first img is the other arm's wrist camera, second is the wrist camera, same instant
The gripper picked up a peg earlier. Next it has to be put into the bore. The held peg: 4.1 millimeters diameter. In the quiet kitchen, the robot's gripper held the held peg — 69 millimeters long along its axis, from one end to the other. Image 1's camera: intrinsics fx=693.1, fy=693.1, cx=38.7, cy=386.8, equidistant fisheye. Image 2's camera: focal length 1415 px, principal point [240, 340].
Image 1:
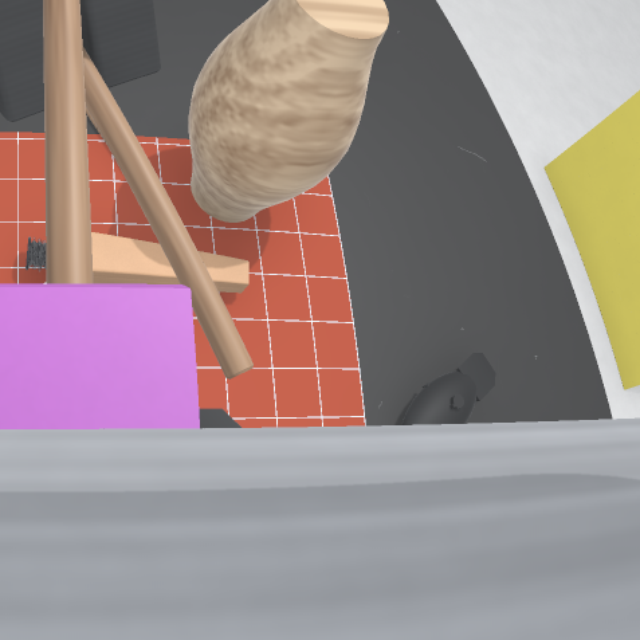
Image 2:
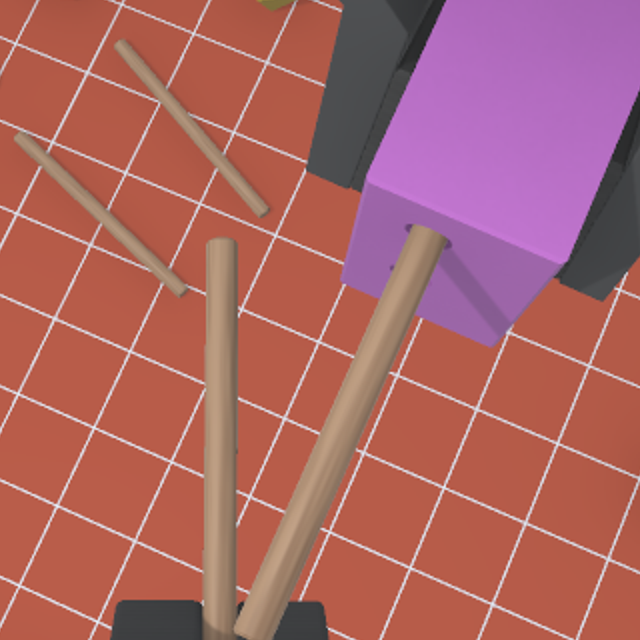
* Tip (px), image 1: [241, 373]
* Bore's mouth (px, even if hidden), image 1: [61, 373]
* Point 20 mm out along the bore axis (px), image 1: [58, 211]
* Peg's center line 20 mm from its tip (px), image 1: [174, 238]
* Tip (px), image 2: [222, 241]
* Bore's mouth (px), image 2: [410, 275]
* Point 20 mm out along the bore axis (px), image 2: [344, 425]
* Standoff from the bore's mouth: 3 mm
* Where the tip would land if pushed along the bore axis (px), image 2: [231, 223]
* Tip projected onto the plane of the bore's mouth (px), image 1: [242, 394]
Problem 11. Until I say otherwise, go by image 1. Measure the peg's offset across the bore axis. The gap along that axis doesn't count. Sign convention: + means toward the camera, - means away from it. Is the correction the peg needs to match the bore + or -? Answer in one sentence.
The correction is +.
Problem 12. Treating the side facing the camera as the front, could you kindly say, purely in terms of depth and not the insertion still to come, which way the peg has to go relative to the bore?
Toward the front
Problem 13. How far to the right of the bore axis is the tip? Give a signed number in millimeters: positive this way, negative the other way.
21
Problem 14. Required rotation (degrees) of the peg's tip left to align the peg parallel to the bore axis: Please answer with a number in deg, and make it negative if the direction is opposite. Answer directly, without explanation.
22
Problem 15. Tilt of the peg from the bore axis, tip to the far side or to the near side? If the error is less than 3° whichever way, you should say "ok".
Far side
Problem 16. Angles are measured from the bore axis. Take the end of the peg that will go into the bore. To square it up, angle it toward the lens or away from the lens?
Toward the lens
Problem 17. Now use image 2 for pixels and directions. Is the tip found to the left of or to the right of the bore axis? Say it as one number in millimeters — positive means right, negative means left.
-23
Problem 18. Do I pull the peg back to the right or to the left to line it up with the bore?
right
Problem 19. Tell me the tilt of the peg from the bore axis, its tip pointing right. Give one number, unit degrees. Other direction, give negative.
-24
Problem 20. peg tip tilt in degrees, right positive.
-24
